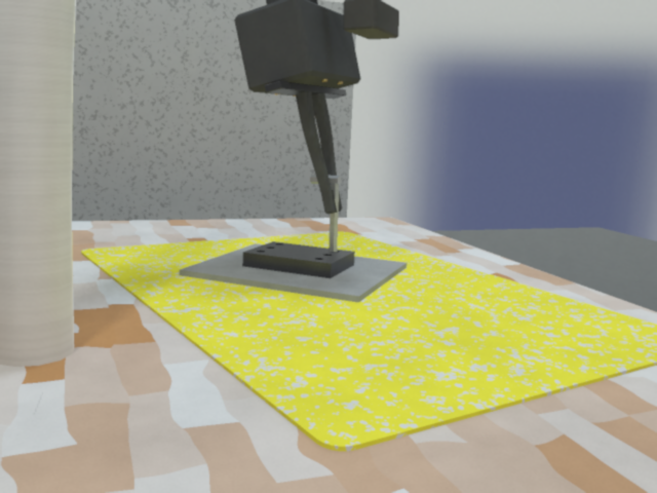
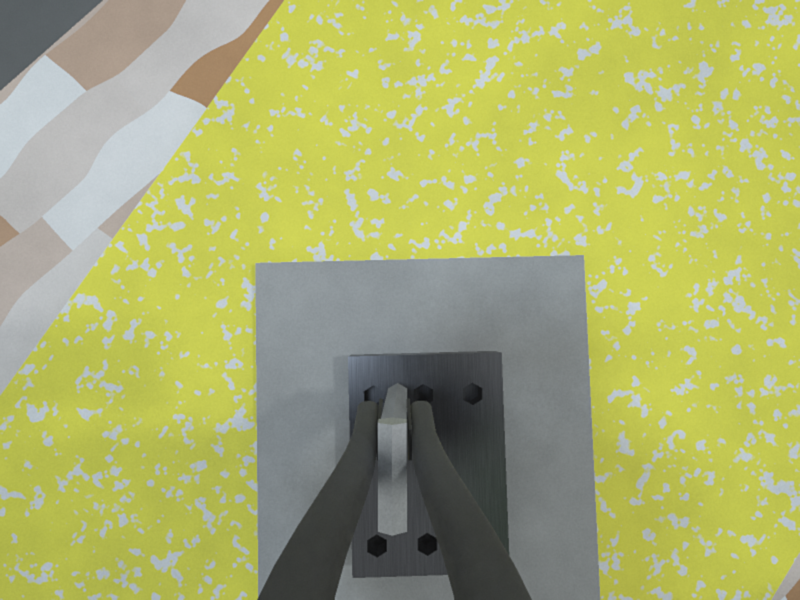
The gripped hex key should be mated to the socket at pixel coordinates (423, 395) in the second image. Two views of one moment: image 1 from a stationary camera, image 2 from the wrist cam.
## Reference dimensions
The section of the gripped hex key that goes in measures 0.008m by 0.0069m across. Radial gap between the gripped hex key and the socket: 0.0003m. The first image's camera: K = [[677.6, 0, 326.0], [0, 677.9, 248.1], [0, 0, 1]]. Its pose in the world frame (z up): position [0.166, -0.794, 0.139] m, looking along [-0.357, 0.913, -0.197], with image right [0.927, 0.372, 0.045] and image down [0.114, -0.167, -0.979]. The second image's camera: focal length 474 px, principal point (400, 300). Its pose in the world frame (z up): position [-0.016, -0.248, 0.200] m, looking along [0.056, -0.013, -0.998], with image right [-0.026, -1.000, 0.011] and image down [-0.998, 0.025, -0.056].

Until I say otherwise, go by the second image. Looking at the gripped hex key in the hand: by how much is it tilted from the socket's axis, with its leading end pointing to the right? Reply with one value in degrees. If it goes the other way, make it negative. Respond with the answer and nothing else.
2
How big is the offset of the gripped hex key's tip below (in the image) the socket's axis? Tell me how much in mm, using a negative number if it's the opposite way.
-1
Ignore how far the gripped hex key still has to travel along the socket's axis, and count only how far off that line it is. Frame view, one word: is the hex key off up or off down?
up
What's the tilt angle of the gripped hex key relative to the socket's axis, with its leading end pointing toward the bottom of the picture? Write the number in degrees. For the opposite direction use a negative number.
-2
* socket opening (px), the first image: (327, 254)
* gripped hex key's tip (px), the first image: (332, 251)
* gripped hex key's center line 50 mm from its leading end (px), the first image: (334, 194)
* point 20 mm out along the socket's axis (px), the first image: (328, 232)
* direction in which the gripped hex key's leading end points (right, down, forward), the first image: [-0.03, 0.99, 0.16]
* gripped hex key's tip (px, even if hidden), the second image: (397, 393)
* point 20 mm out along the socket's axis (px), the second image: (426, 403)
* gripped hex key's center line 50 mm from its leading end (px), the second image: (393, 425)
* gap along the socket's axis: 1 mm
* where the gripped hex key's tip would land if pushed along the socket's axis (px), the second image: (397, 392)
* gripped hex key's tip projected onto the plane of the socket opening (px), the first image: (332, 253)
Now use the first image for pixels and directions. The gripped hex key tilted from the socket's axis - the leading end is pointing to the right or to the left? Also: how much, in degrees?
right, 1°
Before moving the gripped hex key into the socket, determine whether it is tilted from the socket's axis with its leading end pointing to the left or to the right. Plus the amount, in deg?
right, 1°
